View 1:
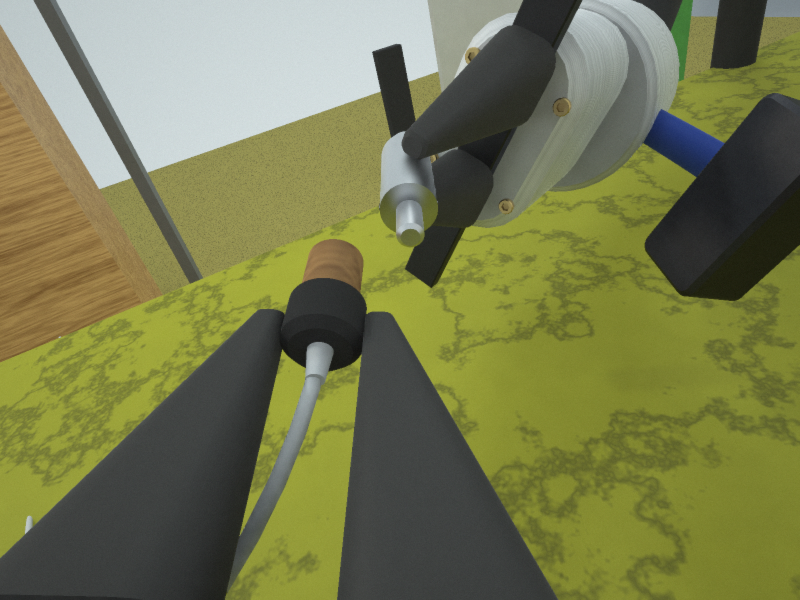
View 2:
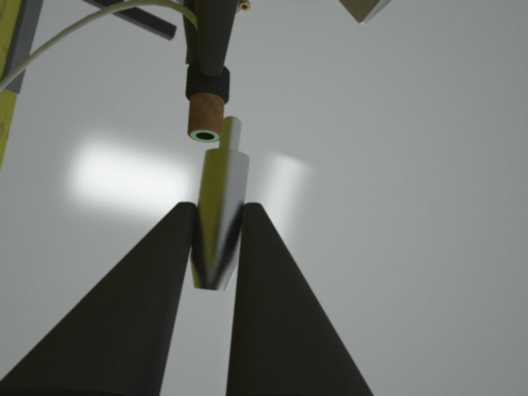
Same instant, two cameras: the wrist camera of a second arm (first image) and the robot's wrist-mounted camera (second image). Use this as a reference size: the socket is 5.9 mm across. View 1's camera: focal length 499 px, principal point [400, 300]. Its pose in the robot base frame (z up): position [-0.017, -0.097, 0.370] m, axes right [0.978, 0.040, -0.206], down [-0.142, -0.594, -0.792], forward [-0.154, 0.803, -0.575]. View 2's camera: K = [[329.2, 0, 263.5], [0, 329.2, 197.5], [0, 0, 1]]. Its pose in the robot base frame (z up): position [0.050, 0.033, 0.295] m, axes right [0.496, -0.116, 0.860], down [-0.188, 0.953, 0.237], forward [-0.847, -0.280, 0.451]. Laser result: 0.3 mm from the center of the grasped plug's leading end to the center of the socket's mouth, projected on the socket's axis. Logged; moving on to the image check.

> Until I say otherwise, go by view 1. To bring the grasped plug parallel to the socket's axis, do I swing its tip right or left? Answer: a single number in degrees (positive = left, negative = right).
1.3
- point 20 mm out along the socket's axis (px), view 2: [201, 197]
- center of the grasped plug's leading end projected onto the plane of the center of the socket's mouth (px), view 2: [232, 118]
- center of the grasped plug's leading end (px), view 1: [410, 237]
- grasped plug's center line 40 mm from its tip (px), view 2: [213, 265]
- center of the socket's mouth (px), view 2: [205, 136]
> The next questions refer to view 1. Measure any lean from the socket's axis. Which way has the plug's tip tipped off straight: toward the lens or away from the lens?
Toward the lens, by 4.7°.
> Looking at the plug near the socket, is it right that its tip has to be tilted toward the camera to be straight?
No
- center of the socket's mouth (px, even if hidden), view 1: [336, 260]
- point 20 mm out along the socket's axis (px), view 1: [345, 205]
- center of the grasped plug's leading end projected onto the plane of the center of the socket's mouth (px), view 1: [410, 238]
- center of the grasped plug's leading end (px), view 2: [232, 119]
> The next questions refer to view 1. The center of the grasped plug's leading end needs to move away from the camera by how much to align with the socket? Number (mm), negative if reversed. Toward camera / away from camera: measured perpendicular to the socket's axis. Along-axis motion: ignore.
7.1
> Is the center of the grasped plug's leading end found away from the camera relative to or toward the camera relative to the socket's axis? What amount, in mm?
toward, 7.1 mm
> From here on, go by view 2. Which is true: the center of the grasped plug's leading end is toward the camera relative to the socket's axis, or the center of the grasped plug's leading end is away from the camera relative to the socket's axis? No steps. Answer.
toward
